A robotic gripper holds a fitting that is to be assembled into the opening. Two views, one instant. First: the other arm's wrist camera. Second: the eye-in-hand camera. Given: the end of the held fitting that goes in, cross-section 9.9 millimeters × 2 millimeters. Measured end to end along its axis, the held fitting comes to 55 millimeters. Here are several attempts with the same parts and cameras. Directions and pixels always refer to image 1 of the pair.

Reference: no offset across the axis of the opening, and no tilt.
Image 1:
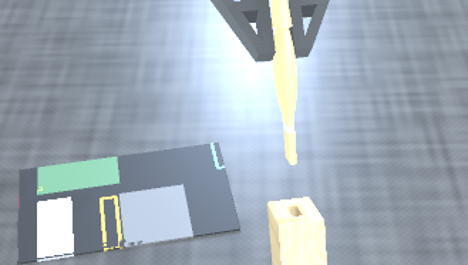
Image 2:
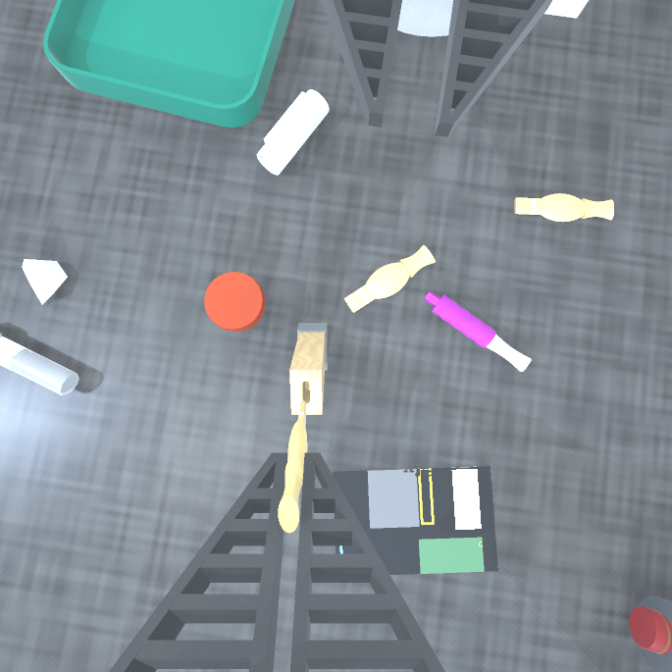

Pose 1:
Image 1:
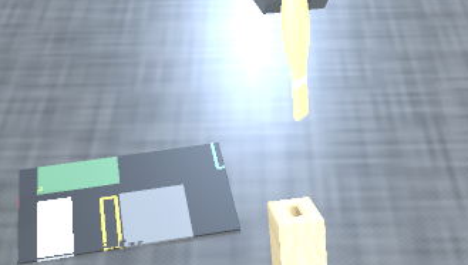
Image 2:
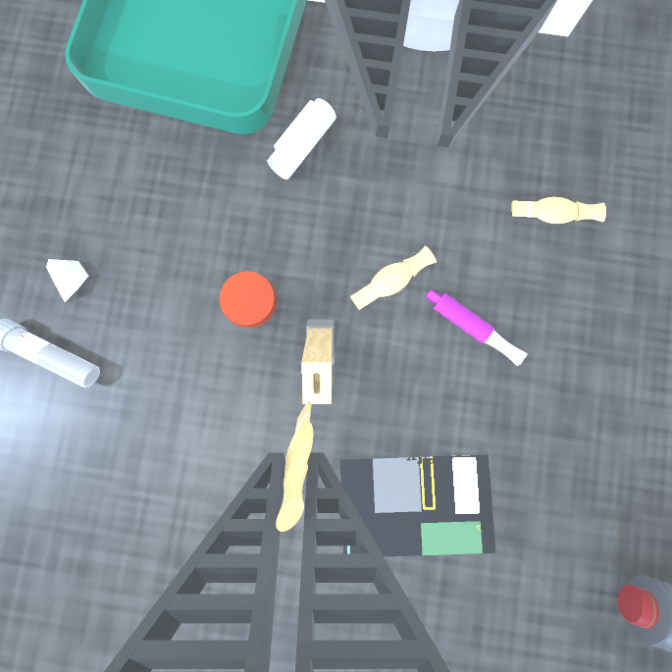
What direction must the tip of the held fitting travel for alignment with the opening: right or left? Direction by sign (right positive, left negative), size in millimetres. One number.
-4.0
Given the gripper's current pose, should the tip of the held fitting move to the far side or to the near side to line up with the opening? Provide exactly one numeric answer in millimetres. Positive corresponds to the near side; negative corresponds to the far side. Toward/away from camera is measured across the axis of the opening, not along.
-1.7
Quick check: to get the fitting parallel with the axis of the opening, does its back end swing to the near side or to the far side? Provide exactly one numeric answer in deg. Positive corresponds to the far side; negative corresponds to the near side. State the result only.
-0.2
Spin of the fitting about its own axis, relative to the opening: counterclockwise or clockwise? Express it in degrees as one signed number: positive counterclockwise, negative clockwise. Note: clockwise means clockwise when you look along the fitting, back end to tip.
-28.5
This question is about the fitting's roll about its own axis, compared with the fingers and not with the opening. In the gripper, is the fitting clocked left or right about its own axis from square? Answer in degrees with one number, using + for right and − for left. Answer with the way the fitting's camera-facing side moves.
-28.5
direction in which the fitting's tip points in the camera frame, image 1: [0.08, 0.93, 0.35]

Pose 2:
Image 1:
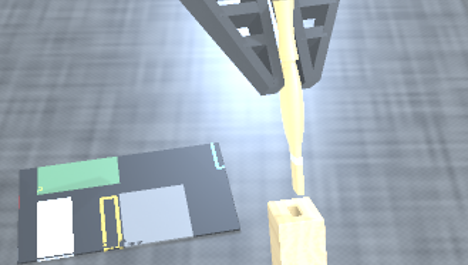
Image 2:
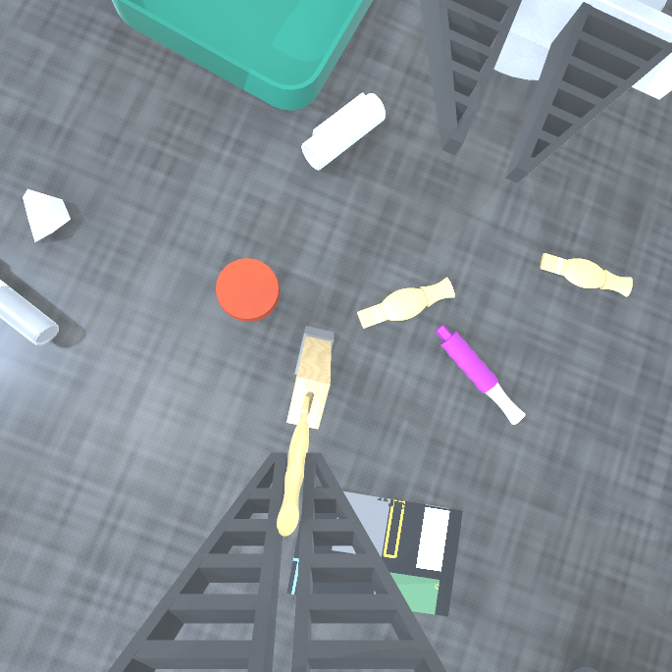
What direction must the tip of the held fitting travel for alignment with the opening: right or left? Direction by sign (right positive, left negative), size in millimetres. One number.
-1.7
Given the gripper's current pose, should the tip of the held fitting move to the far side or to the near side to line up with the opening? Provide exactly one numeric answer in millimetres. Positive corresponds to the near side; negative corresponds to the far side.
-2.1
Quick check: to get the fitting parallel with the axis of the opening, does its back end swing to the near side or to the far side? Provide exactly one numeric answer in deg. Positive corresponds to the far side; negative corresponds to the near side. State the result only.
-4.2
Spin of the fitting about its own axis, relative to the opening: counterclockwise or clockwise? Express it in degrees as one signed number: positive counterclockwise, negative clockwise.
0.6
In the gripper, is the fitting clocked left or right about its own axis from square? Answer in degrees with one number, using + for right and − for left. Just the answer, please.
-13.2
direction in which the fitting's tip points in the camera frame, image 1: [0.09, 0.96, 0.28]

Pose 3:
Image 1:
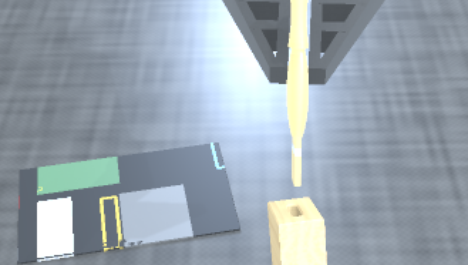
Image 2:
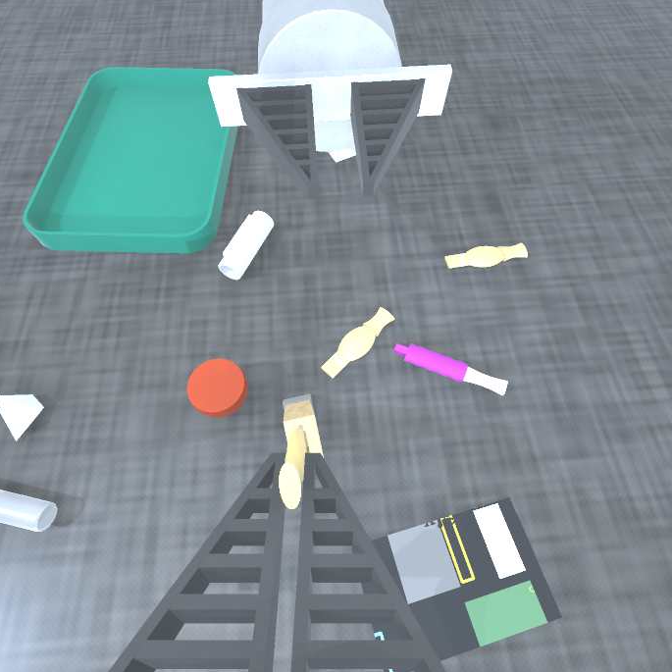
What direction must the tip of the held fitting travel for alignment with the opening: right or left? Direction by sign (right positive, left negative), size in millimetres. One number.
-1.1
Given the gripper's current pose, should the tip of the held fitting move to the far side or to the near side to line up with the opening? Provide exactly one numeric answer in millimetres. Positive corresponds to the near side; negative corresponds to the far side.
-5.2
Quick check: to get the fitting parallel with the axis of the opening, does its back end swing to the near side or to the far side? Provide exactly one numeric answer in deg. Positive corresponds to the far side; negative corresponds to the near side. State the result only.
-0.9
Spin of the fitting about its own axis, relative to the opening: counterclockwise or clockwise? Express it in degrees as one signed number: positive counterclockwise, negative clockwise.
-5.5
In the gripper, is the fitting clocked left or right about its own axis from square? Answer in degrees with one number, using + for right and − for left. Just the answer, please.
6.6
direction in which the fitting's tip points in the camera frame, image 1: [0.00, 0.94, 0.34]

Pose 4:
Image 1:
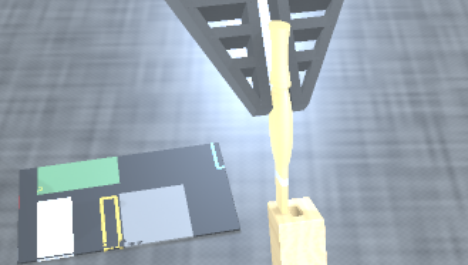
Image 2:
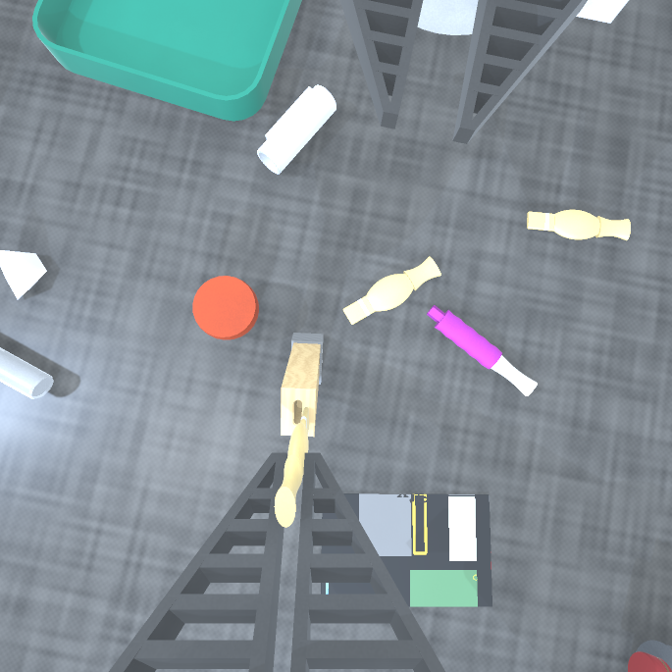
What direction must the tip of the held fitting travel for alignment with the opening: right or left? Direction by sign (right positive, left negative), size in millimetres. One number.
3.8
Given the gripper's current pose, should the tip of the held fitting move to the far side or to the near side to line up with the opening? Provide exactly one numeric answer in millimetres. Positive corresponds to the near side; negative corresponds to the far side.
1.1
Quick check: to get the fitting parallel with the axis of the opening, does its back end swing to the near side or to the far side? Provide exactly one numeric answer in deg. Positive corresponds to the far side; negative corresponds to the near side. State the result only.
5.0
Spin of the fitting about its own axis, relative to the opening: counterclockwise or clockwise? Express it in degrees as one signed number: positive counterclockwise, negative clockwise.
2.9
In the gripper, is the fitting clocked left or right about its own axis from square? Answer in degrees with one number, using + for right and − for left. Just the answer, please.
-0.1
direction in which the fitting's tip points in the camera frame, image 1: [0.03, 0.90, 0.43]

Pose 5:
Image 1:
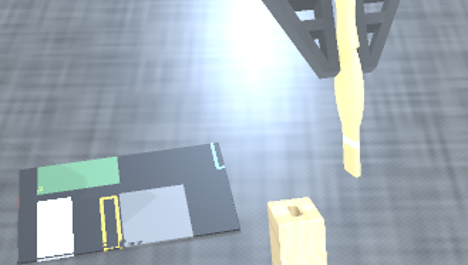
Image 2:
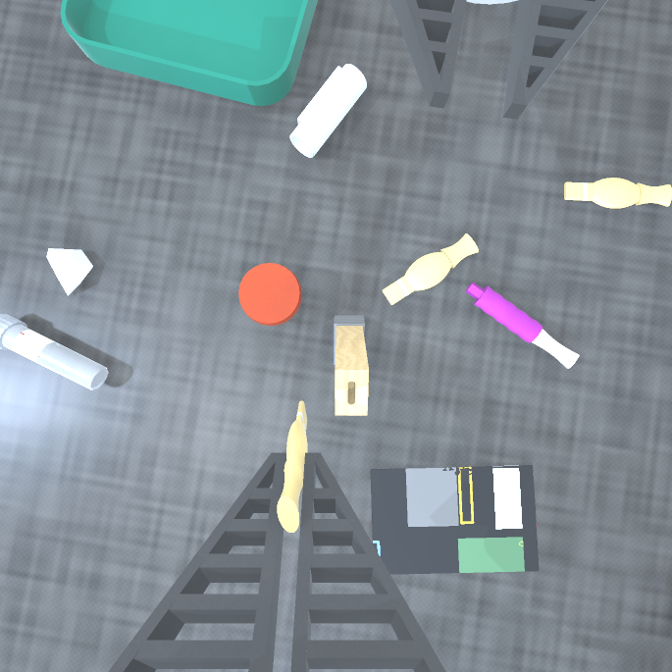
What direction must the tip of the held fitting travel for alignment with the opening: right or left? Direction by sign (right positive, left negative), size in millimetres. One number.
-18.3
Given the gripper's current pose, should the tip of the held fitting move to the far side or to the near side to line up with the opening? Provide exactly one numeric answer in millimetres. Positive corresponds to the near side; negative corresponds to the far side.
7.0
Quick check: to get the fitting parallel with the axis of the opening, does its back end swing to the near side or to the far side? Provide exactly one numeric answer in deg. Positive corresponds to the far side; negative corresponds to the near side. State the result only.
3.0
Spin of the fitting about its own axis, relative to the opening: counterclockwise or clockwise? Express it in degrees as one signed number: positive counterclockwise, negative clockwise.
7.8
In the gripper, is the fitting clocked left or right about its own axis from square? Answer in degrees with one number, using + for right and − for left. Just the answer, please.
7.8
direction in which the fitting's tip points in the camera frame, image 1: [0.09, 0.91, 0.40]
